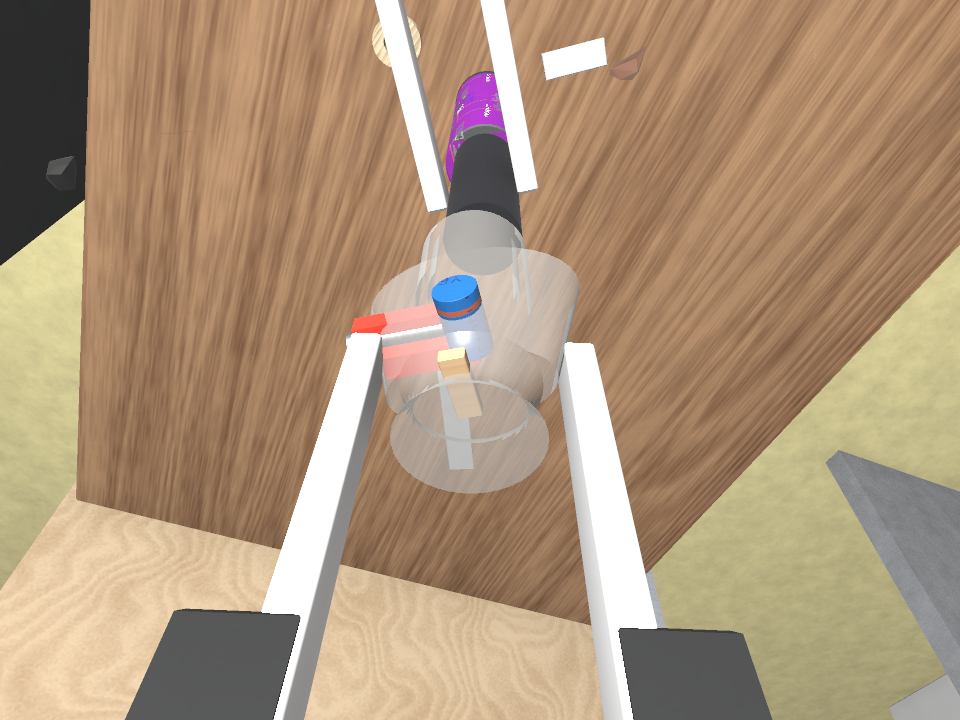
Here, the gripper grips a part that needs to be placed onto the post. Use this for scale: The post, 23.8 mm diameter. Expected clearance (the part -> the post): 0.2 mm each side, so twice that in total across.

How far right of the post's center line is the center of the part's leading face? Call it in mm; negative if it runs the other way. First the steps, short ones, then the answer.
Leading end at (474, 258), post at (482, 240)
Gap along the axis ≈ 11.8 mm
Pushed straight on, it lands at (475, 239)
Its miss has a component of 7.1 px left
Scale that way ≈ 3.33 px/mm
Offset = 7.1 / 3.33 = 2.1 mm
Answer: -2.1
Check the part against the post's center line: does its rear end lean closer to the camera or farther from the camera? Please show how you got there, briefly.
If it were straight, the part would be seen about 27° from end-on
It's seen about 30° from end-on
Its rear end leans 30 - 27 = 3° farther from the camera, so its leading end points closer to the camera
Answer: farther
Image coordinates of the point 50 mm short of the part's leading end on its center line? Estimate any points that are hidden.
(471, 371)
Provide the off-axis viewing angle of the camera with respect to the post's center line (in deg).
25°
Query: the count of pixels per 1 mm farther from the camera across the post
3.1
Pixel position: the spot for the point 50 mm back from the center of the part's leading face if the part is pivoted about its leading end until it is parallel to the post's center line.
(469, 361)
